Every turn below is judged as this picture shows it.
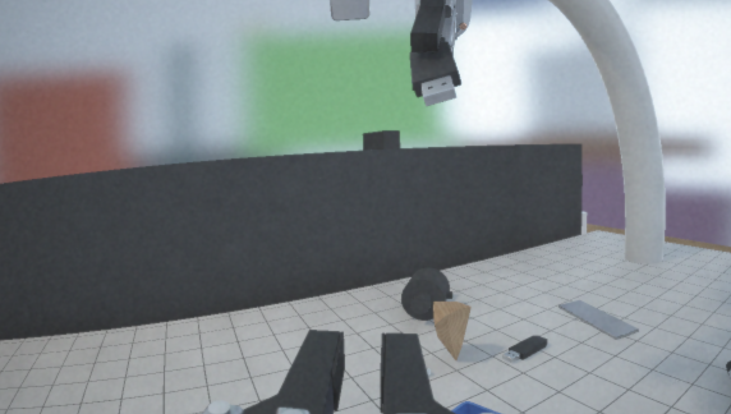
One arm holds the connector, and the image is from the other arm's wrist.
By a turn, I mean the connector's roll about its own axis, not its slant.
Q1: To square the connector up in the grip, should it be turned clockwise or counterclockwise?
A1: Clockwise
